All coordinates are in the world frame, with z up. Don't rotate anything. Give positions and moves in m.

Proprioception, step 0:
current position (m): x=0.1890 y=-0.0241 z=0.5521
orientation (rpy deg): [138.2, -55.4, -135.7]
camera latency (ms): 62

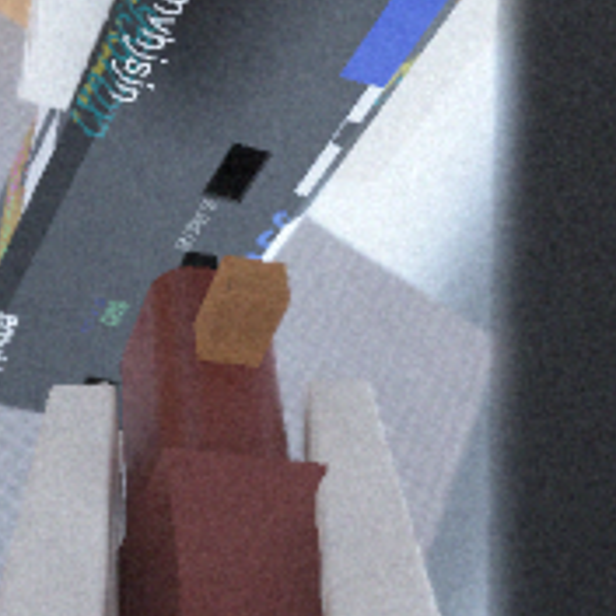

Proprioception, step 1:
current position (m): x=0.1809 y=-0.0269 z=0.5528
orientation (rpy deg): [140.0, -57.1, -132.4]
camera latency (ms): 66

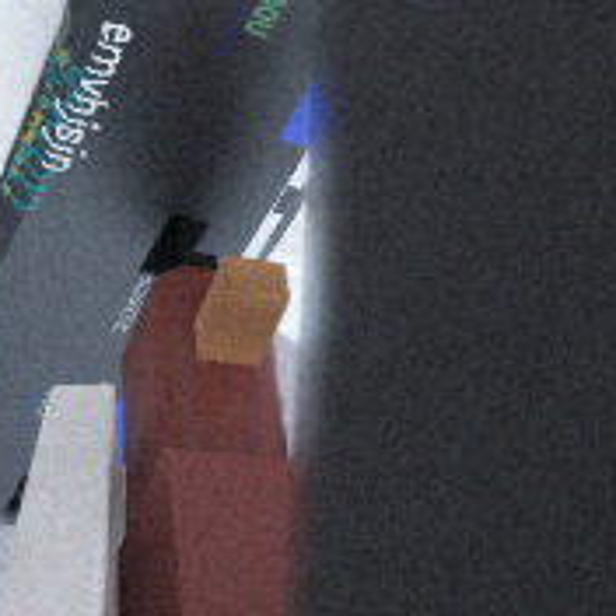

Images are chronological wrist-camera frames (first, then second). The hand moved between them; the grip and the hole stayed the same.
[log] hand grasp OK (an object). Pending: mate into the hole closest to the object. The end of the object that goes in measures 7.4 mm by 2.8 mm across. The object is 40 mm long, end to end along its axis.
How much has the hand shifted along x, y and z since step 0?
x=-0.0081 y=-0.0028 z=0.0007
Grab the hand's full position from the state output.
x=0.1809 y=-0.0269 z=0.5528
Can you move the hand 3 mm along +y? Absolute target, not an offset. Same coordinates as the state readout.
x=0.1809 y=-0.0239 z=0.5528
